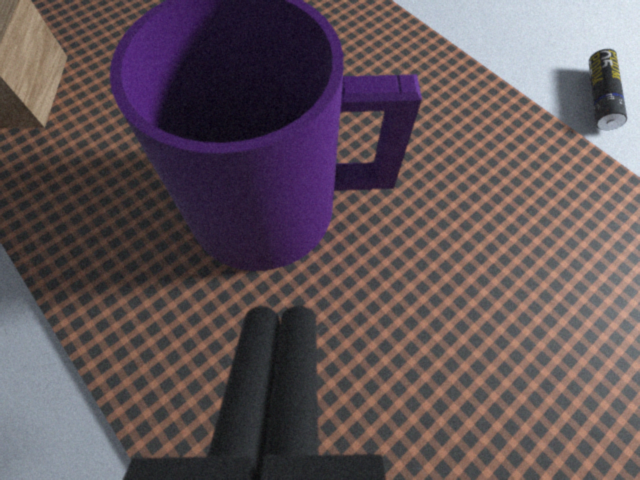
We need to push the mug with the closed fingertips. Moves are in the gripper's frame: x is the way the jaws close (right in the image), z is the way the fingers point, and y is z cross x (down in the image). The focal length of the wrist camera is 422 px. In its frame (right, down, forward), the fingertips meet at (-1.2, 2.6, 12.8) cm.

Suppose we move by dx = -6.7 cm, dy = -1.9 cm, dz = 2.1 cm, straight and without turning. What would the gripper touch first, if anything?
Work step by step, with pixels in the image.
Path of the gripper's tip: (280, 327) to (79, 242)
Height above the table: 6.0 cm to 6.0 cm
Nothing is in the way.
Answer: Nothing

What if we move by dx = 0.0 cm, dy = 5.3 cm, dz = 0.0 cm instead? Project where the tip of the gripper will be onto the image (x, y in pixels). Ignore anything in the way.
(286, 457)

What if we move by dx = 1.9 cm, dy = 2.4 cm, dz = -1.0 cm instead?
(343, 410)

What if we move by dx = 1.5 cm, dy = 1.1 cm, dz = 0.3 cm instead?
(329, 349)

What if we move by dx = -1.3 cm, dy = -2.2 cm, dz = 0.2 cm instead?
(232, 260)
